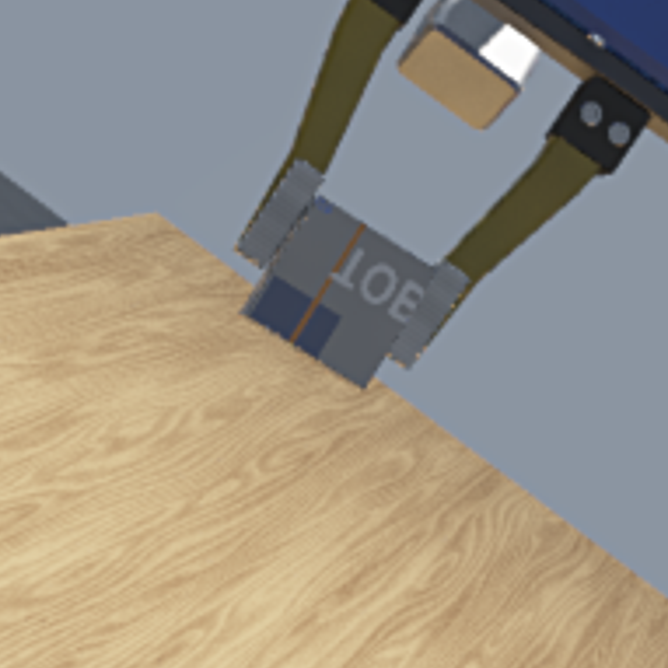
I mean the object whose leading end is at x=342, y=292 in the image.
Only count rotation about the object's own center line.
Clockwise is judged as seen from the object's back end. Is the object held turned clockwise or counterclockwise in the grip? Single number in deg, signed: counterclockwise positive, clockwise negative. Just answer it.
-3
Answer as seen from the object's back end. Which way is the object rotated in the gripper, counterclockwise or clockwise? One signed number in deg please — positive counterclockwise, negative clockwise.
-3
